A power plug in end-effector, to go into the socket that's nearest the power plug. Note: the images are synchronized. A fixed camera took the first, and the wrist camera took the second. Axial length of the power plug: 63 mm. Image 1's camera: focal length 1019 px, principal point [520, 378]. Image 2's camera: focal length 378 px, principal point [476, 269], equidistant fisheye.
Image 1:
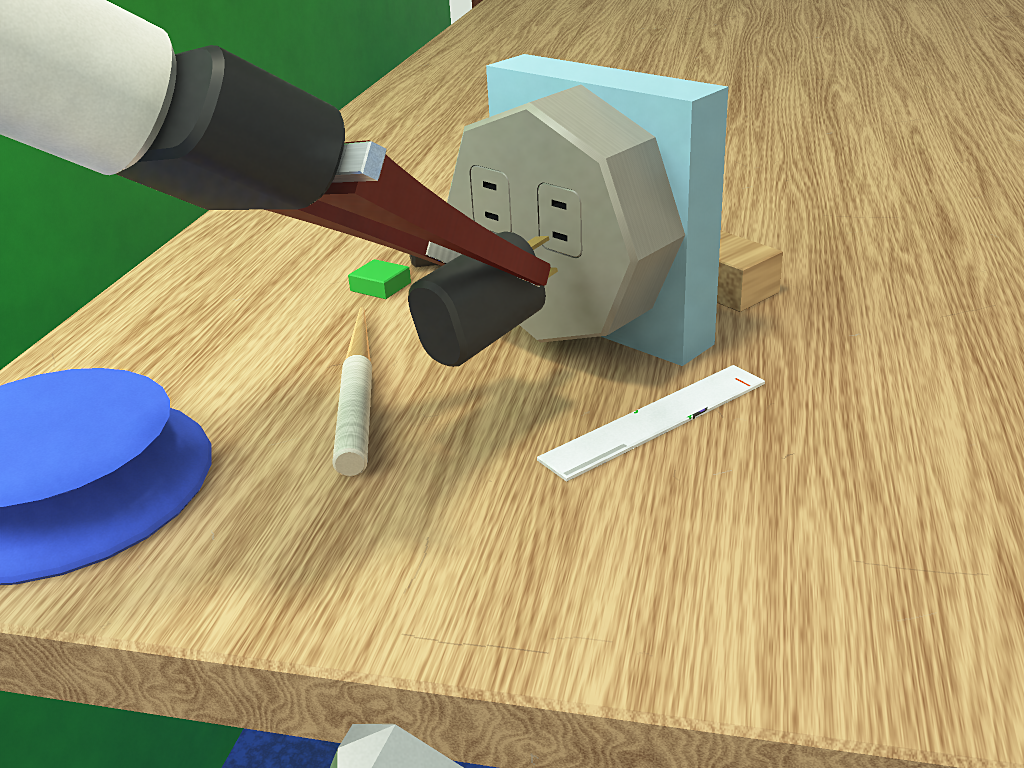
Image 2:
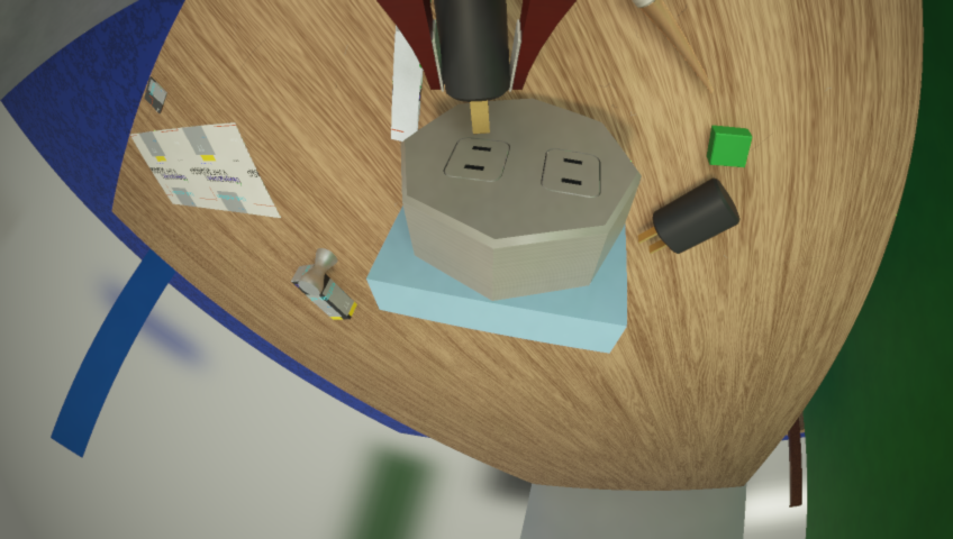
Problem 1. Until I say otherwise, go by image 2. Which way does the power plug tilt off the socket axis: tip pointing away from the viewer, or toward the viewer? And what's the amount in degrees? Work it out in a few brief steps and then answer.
If it were straight, the power plug would be seen about 59° from end-on
It's seen about 63° from end-on
Its rear end leans 63 - 59 = 4° away from the viewer, so its tip points toward the viewer
Answer: Toward, 4°

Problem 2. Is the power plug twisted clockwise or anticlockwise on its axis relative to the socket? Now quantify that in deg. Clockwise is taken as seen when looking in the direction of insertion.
Anticlockwise, 13°

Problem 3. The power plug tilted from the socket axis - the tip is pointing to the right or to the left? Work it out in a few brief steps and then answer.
Tip at [481, 125]
30 mm back along its center line: [475, 52]
If it were straight, that would be at [479, 54]
The difference has a component of 4.7 px to the left
At about 2.89 px/mm, that's 4.7 / 2.89 = 1.6 mm
Its rear end leans asin(1.6 / 30) = 3° that way, so its tip points to the right
Answer: Right

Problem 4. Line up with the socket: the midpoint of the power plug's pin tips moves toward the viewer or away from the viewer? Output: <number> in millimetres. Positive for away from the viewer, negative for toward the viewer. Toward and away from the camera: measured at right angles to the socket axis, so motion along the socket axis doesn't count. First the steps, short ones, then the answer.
Image 2: tip at [481, 125], socket at [478, 157]
Image 1: tip at [547, 253], socket at [559, 220]
Let g be the gap along the axis, d the offset away from image 2's camera, and s the offset to the right in image 2
s ≈ 1.5 mm
In image 2 it looks 12.7 mm out along the axis: 0.81 g + 0.59 d = 12.7
In image 1 it looks 9.2 mm across the axis (down is positive): 0.95 d - 0.3 s = 9.2
Solving: g = 8.3 mm, d = 10.2 mm
Answer: -10.2

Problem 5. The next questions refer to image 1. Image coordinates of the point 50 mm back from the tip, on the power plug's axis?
[460, 309]

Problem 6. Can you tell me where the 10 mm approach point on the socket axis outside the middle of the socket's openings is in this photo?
[541, 228]

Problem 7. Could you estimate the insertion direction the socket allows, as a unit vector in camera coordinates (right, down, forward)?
[0.67, -0.40, 0.62]

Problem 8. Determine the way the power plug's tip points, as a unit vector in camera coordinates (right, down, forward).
[0.62, -0.47, 0.63]

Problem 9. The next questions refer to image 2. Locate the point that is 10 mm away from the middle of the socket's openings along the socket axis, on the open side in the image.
[477, 135]

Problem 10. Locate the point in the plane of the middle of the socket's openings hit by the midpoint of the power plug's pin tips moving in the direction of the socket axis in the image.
[481, 143]

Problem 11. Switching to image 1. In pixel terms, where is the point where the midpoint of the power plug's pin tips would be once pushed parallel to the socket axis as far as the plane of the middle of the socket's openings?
[562, 246]

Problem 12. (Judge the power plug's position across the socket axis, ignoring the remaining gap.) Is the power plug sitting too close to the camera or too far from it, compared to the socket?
Too far

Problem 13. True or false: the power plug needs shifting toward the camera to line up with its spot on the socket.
True
